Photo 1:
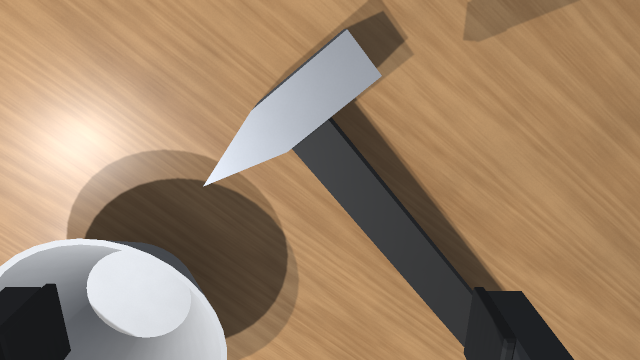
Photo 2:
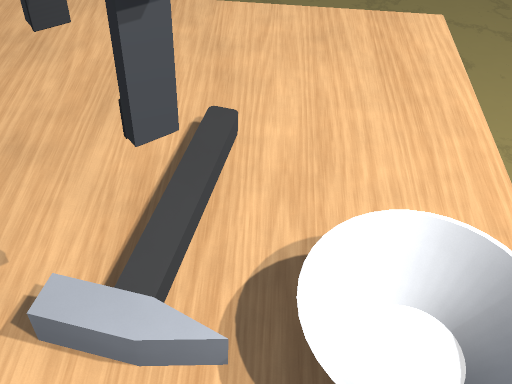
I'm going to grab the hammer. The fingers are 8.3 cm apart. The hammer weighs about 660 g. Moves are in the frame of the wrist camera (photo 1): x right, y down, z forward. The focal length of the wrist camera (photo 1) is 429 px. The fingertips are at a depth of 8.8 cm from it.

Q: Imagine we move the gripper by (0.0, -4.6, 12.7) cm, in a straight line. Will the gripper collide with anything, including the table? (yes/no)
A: no
